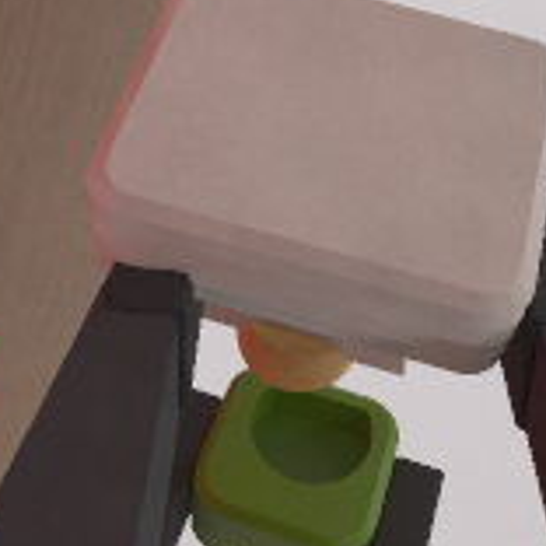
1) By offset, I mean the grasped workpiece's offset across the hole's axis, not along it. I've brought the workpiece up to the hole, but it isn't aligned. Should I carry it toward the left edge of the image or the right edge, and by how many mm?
The right edge, 5.4 mm
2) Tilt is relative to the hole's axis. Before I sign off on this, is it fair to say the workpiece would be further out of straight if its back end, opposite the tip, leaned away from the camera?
No
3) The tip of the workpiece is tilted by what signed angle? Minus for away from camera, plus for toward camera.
-5.4°
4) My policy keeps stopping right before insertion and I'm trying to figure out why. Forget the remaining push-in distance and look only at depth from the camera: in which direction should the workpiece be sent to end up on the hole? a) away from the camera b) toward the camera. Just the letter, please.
a
